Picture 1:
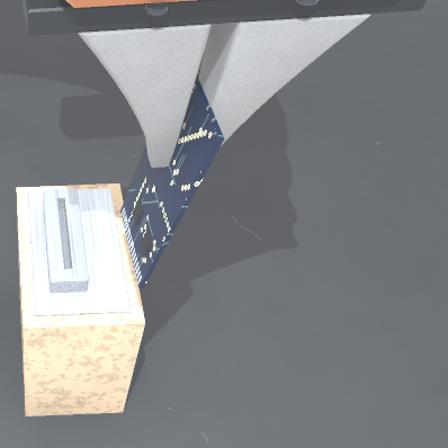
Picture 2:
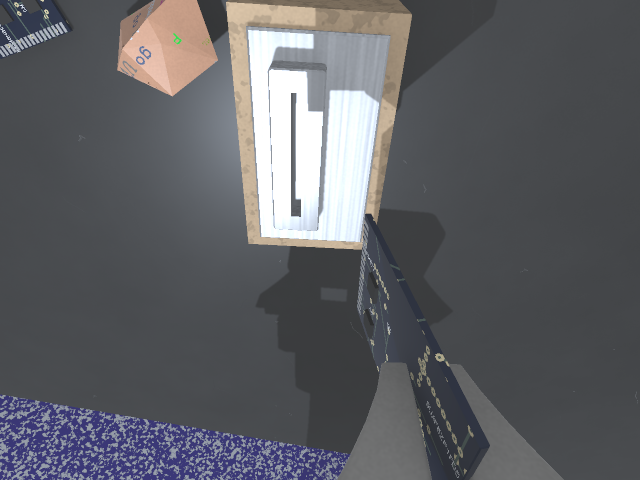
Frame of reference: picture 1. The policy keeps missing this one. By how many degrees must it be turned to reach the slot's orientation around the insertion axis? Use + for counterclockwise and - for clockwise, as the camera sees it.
-2°

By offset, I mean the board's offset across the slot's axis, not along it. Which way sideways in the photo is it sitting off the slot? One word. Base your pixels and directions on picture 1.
right

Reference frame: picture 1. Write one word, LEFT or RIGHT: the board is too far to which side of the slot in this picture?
RIGHT

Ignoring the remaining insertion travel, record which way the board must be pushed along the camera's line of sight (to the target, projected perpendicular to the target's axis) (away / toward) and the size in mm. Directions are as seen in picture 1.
Away, 19.6 mm

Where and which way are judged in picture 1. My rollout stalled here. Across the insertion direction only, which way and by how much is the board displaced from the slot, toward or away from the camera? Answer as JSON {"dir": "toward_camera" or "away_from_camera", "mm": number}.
{"dir": "toward_camera", "mm": 19.6}

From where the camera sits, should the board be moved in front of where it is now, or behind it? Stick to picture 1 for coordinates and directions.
behind

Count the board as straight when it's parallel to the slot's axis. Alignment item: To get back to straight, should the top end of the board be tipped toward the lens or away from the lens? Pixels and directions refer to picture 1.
The top end should be tipped 4° toward the lens.

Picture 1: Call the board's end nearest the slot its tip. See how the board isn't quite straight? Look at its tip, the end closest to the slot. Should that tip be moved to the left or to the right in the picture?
Right

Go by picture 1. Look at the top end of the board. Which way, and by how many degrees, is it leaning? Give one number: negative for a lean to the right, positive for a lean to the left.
-12°
